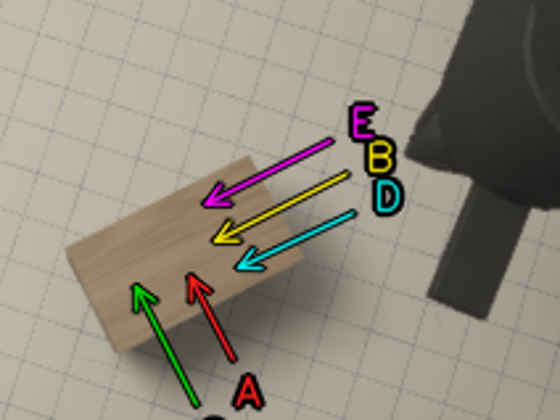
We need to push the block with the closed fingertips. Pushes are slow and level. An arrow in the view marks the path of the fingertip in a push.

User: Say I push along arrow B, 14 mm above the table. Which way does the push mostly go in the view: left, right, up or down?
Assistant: left

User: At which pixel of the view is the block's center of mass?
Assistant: (178, 259)

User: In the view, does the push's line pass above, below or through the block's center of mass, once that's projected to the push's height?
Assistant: Through it

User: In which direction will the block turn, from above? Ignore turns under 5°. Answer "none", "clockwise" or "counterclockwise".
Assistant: none
